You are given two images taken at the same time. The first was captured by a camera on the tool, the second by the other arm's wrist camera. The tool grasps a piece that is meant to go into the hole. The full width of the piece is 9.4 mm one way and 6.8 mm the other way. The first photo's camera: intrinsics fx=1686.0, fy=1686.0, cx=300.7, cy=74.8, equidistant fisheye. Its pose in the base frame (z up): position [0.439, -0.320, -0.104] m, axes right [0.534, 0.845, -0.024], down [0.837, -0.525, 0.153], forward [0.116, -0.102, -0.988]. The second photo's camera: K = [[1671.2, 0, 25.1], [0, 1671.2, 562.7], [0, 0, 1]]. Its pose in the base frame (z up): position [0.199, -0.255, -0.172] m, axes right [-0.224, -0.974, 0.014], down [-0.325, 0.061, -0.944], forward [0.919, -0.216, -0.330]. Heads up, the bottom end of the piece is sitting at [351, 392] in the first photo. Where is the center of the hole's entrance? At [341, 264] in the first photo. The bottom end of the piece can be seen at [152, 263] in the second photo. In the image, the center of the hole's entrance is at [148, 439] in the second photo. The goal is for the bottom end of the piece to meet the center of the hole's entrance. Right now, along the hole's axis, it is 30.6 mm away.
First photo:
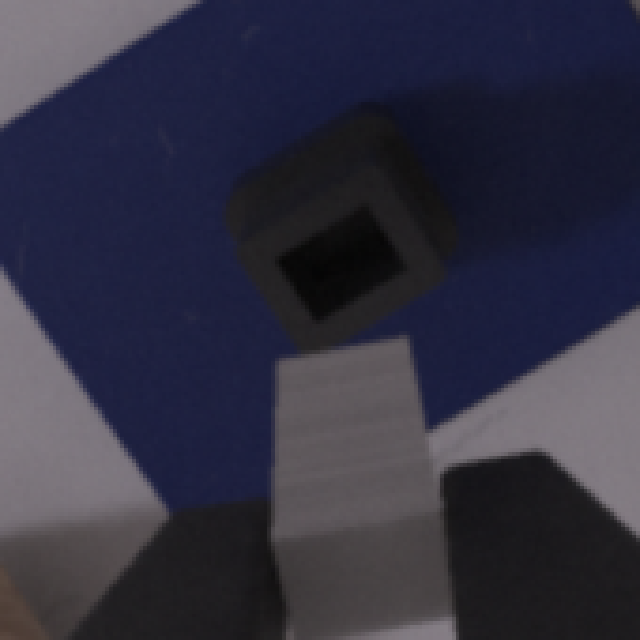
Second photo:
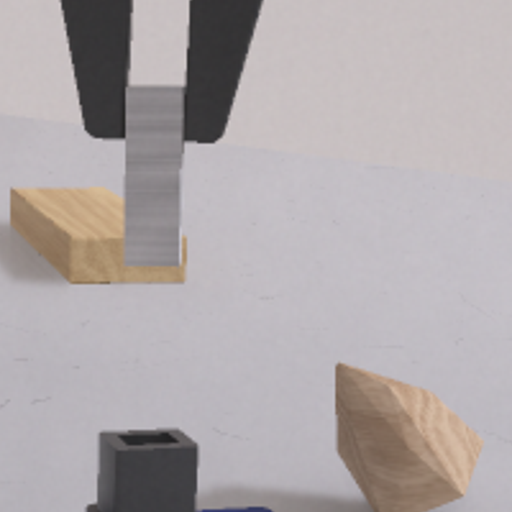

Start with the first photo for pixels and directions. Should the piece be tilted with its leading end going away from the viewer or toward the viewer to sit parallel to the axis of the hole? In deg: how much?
away, 1.2 degrees

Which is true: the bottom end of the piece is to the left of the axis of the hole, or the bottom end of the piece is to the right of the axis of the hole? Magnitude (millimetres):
right, 1 mm

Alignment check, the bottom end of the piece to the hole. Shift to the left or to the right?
left

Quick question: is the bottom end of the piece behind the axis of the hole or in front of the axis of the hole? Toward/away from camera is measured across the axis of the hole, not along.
behind

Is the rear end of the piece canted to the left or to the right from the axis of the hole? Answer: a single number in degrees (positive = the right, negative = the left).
+1.6

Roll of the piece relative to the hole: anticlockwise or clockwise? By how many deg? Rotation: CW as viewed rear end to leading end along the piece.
clockwise, 21.3 degrees

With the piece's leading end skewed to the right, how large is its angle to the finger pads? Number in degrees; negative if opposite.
-2.1
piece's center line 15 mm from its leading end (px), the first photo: [358, 476]
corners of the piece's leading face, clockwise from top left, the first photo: [277, 360], [407, 336], [423, 423], [295, 447]
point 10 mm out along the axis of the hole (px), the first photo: [340, 296]
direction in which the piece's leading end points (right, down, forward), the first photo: [0.00, -0.17, 0.98]
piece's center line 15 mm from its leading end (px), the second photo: [154, 174]
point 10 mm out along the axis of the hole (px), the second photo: [150, 383]
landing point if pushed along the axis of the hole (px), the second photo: [145, 437]
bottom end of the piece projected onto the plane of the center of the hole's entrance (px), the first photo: [349, 276]
